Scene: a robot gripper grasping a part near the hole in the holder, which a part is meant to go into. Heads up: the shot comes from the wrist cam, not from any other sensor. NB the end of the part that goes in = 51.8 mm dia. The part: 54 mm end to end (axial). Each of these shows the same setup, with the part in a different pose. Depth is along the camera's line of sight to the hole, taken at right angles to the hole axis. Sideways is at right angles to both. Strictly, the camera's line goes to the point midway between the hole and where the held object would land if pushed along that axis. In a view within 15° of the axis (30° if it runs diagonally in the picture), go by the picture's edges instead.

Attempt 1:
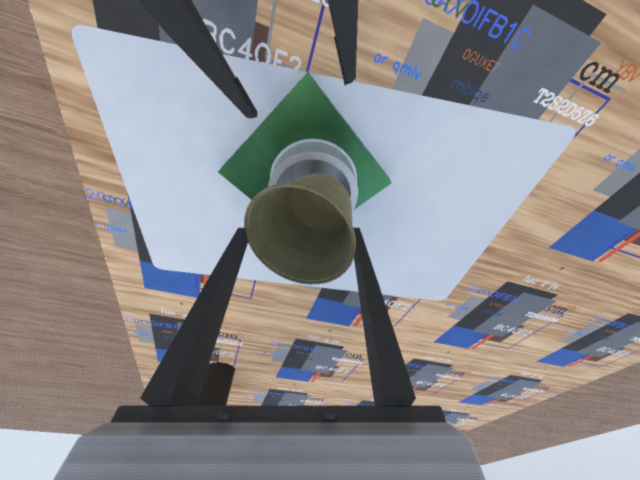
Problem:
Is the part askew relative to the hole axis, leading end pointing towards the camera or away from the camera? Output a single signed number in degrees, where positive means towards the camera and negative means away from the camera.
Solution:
-5
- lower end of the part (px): (320, 204)
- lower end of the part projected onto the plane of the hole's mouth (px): (320, 199)
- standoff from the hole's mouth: 8.4 mm

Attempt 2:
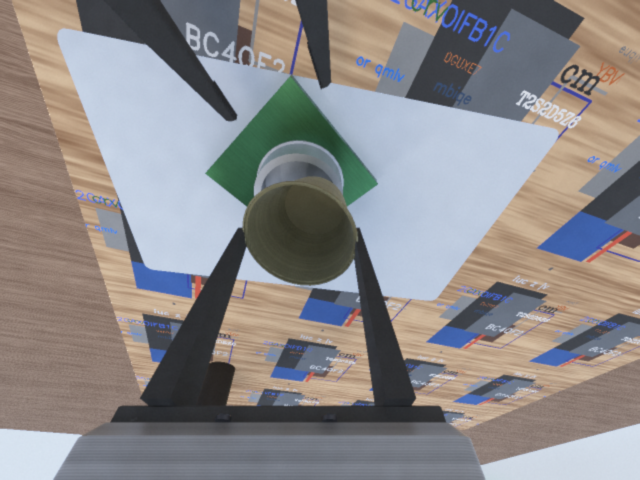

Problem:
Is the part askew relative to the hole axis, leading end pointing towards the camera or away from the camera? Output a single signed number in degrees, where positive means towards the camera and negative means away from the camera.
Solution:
-8
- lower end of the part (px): (314, 207)
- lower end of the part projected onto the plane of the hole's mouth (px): (314, 201)
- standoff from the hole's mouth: 8.9 mm

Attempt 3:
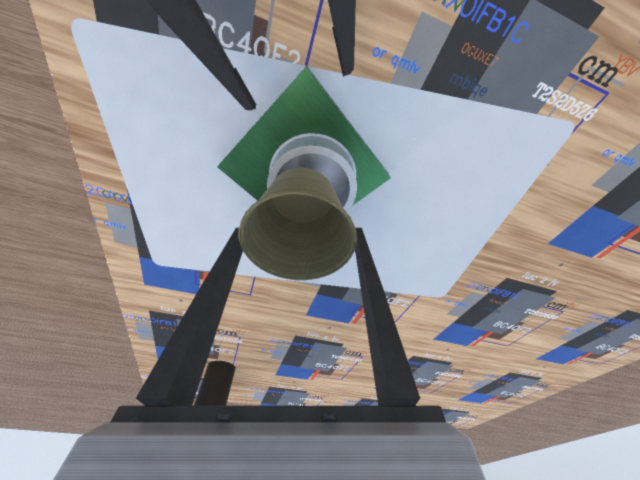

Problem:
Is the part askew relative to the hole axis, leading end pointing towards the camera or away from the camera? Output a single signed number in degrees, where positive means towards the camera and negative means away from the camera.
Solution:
3
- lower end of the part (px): (302, 197)
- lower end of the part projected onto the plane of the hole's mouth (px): (303, 191)
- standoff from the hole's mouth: 10.1 mm

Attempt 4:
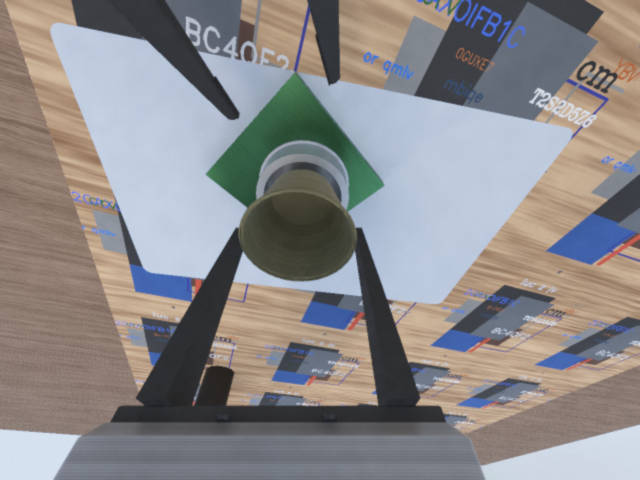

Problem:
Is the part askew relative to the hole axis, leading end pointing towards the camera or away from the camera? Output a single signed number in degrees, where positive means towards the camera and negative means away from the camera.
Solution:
0
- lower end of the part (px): (302, 199)
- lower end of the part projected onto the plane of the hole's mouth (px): (302, 199)
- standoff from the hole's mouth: 0.2 mm

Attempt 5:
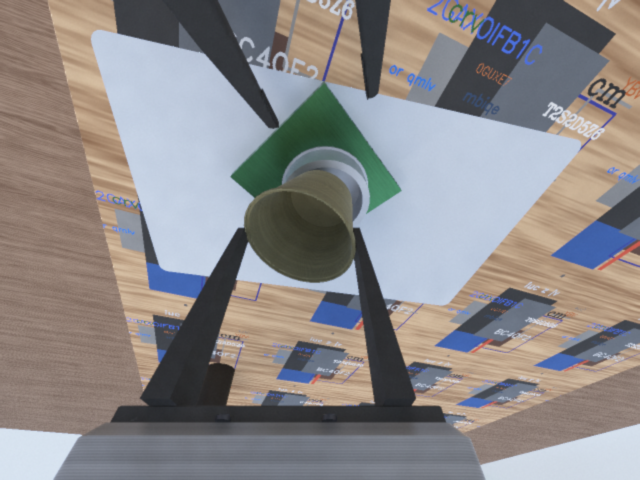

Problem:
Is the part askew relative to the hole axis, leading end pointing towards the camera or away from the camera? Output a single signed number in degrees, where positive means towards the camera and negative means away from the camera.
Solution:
0
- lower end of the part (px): (320, 200)
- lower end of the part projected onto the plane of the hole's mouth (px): (320, 196)
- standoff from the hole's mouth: 7.3 mm

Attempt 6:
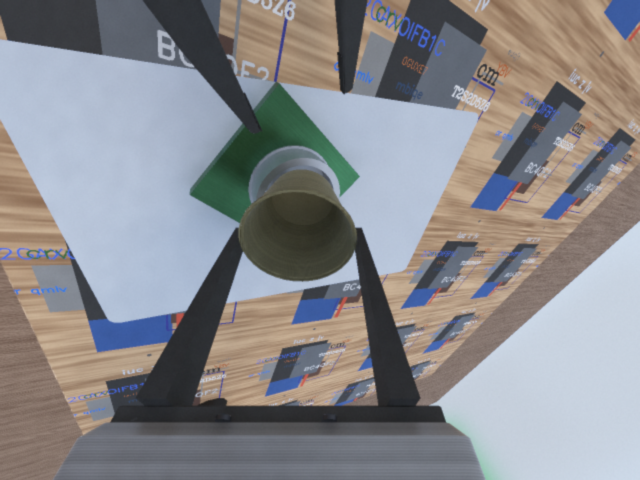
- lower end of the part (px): (302, 199)
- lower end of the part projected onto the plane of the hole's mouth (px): (299, 194)
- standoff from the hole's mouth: 9.6 mm
